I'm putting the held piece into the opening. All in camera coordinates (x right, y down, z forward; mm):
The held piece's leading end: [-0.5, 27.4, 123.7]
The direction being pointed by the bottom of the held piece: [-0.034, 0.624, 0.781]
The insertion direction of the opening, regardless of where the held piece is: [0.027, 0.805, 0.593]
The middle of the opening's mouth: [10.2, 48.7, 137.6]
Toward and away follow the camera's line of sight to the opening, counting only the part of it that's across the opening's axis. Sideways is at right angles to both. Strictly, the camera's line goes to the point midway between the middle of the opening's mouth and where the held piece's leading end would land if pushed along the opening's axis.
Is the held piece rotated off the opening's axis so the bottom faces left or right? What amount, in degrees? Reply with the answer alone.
4° left
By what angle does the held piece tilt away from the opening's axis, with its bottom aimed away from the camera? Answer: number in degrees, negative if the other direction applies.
15
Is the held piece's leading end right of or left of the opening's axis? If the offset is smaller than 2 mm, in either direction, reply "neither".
left
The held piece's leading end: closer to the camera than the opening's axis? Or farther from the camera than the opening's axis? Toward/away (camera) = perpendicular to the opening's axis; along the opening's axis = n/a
farther
